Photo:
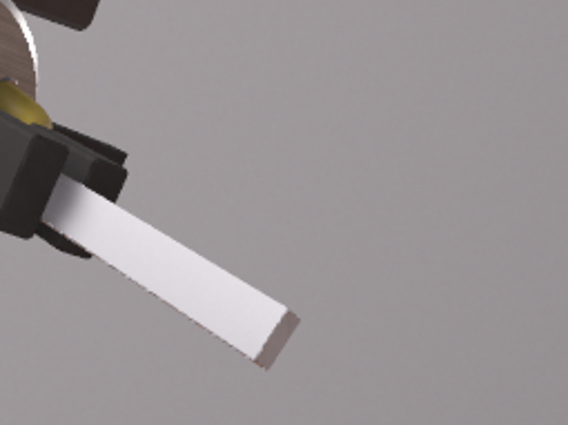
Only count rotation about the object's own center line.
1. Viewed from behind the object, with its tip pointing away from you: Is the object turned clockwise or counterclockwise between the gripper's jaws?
counterclockwise
